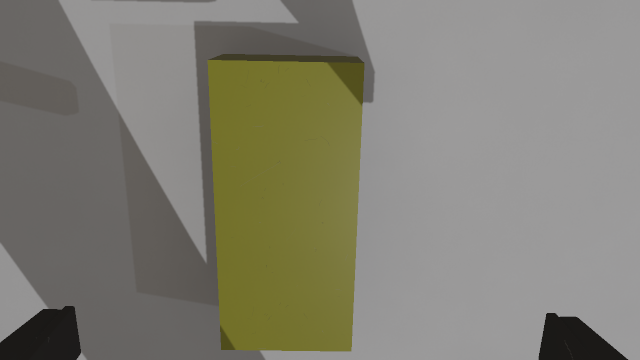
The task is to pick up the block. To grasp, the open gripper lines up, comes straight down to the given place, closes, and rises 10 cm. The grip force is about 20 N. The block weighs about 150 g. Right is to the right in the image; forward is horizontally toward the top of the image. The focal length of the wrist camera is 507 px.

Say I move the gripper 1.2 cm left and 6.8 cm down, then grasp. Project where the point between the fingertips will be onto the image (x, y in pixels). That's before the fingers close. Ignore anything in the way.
(278, 216)

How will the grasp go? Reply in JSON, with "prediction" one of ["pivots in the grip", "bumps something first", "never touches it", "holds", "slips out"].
{"prediction": "never touches it"}
